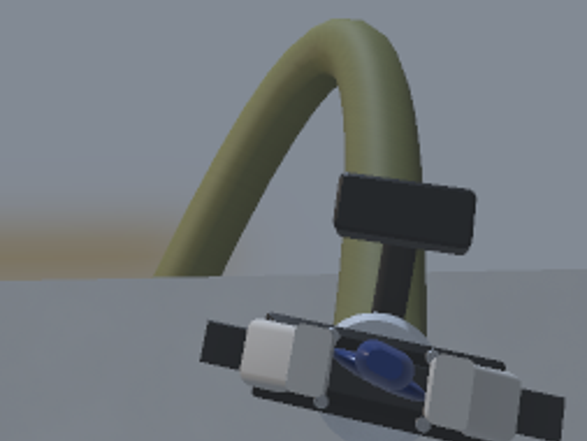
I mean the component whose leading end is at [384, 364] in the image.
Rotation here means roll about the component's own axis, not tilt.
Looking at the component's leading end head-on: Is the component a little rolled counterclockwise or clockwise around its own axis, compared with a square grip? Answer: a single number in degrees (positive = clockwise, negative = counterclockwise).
14

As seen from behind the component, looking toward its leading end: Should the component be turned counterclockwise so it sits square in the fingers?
No

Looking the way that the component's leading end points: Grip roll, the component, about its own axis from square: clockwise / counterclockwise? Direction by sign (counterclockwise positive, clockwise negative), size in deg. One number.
14

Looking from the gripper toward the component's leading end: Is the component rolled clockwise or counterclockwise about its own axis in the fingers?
Counterclockwise
